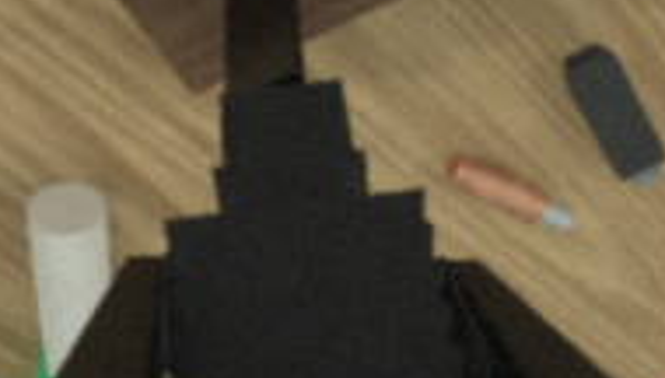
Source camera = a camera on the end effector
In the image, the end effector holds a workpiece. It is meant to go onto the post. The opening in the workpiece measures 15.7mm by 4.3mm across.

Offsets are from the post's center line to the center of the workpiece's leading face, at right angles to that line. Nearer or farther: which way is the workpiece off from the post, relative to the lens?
Nearer
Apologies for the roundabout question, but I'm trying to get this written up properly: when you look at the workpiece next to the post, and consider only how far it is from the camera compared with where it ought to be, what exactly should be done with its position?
Move it farther from the camera
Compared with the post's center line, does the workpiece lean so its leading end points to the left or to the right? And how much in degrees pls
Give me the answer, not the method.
left, 1.5°
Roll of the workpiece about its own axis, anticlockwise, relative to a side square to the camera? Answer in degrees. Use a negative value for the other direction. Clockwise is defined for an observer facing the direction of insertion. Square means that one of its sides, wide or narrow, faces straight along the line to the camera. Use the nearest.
0.6
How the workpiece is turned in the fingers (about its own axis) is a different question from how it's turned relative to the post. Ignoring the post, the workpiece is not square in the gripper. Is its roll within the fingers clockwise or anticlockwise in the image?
Anticlockwise
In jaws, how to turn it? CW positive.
+9.1°
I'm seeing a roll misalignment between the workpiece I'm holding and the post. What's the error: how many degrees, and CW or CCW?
23.2° CW
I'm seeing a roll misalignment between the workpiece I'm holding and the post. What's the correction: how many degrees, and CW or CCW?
23.2° CCW
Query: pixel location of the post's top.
(264, 96)
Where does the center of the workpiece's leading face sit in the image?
(282, 105)
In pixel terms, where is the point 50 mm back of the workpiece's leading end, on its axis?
(308, 334)
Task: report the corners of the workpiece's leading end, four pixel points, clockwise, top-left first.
(218, 92), (341, 77), (345, 118), (225, 133)
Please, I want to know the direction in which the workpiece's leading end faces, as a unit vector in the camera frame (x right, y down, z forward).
[-0.11, -0.72, 0.68]
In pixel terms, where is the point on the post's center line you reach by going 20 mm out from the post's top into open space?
(268, 173)
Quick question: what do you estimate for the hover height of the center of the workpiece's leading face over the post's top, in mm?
5 mm
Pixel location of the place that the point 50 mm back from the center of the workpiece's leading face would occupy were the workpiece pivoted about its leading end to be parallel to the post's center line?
(299, 336)
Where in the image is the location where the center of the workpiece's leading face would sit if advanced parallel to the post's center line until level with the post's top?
(281, 87)
